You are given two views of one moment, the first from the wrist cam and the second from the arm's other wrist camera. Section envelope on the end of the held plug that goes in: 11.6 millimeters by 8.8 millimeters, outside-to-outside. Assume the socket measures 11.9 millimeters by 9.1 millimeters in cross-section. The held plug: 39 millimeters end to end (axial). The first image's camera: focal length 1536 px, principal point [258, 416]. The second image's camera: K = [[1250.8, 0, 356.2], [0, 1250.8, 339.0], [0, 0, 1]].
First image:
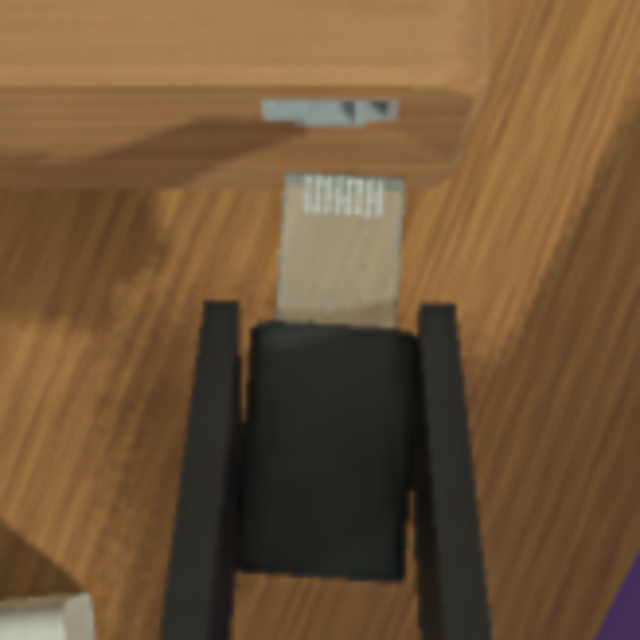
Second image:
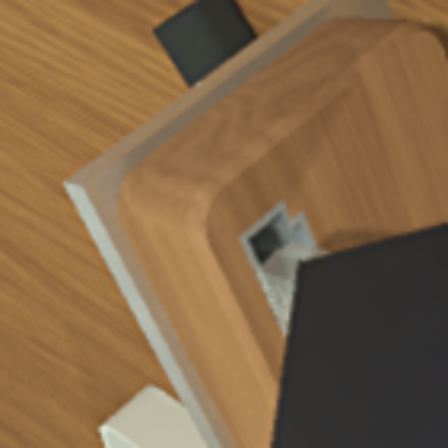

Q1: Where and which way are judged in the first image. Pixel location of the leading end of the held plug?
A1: [344, 181]
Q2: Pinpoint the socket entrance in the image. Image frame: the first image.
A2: [329, 110]
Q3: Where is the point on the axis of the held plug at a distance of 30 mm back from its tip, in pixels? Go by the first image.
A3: [325, 483]
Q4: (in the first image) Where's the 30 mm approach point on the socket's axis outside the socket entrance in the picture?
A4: [326, 399]
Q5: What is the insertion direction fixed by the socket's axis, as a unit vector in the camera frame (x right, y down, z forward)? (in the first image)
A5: [0.01, -1.00, 0.05]
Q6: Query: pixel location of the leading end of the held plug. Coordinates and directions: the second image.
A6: [286, 289]
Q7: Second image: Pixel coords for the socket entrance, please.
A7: [279, 259]
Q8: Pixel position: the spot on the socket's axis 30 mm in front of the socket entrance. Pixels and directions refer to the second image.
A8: [439, 297]
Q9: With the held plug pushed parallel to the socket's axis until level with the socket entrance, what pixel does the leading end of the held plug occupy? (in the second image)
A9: [243, 278]
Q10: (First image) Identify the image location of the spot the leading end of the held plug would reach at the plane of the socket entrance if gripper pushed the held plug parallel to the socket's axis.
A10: [345, 93]
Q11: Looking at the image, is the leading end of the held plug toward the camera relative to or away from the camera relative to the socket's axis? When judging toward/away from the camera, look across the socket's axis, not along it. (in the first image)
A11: toward
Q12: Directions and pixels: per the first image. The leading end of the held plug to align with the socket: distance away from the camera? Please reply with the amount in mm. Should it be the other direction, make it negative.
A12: 6.5
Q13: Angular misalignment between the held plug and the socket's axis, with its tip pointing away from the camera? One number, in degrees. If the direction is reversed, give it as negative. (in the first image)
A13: 1
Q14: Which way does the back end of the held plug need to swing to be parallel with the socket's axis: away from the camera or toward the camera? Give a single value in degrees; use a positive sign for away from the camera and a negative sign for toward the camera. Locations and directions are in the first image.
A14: 1
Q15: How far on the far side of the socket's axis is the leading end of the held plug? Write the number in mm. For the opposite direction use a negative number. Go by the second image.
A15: -5.6
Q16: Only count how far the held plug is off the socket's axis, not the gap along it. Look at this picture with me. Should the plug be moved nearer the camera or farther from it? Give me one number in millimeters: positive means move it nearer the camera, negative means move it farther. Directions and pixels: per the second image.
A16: -5.6 mm
